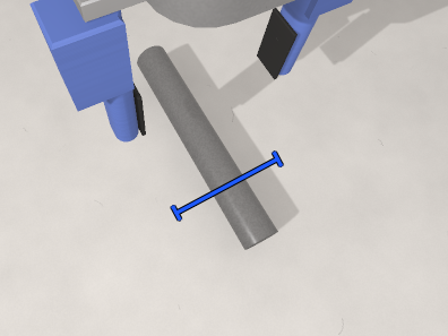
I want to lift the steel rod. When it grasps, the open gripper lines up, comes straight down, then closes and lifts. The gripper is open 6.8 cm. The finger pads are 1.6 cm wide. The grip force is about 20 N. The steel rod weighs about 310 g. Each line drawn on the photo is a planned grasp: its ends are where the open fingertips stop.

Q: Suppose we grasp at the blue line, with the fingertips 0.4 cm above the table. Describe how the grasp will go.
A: It's held firmly, and lifts cleanly.
